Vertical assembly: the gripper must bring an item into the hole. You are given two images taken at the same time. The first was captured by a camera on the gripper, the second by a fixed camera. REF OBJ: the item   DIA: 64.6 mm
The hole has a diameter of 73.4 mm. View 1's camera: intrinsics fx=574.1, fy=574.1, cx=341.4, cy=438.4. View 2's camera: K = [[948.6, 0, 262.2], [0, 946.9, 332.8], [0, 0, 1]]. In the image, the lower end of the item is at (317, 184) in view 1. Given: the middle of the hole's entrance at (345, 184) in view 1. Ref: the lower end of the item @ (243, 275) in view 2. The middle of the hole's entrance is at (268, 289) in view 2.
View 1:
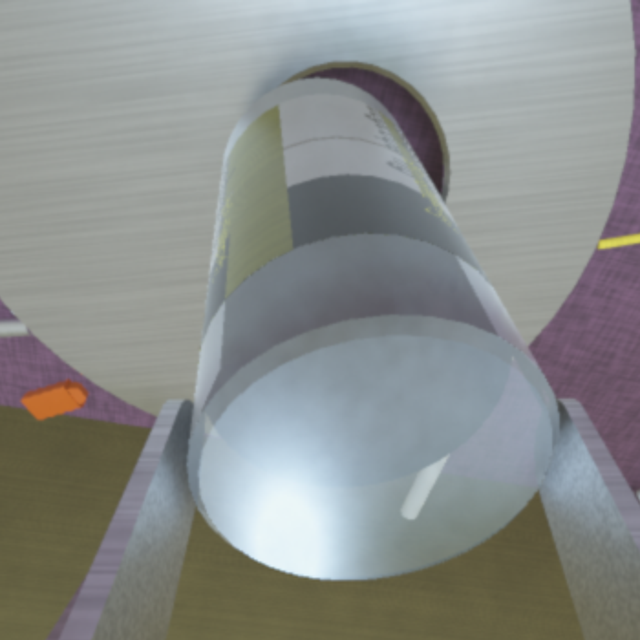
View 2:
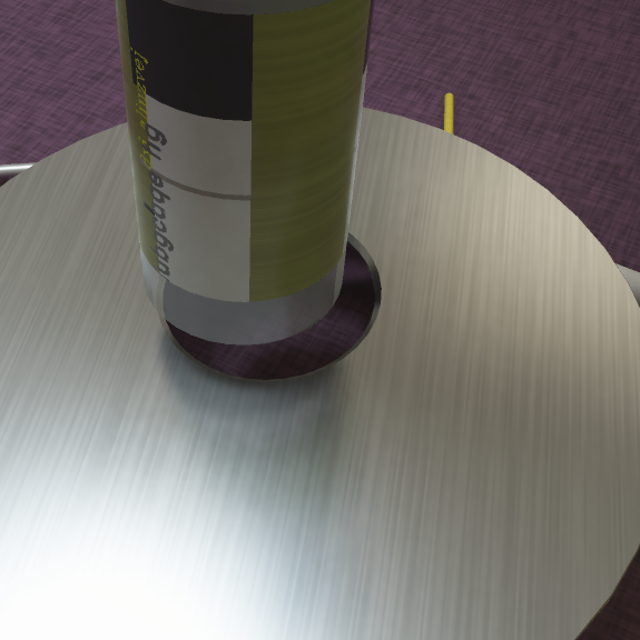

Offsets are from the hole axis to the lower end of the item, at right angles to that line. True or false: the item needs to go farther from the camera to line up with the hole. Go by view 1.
True
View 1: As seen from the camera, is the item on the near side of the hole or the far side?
near
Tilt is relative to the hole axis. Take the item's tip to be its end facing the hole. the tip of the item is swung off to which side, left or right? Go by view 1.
left
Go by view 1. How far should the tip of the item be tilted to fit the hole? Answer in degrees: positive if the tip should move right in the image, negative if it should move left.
+6.3°
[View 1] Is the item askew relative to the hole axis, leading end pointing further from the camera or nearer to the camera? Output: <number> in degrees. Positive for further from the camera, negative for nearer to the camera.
-1.5
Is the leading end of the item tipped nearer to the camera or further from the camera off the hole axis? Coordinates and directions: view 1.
Nearer
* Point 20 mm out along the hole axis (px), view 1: (345, 204)
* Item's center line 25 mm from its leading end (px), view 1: (323, 215)
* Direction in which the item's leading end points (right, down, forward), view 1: [-0.11, -0.69, 0.71]
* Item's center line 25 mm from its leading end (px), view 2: (243, 216)
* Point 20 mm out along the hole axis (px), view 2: (266, 249)
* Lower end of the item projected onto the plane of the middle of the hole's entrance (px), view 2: (245, 306)
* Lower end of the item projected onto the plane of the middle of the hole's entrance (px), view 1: (319, 169)
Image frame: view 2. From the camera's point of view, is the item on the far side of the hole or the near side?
The near side
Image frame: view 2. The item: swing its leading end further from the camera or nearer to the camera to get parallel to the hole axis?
Further
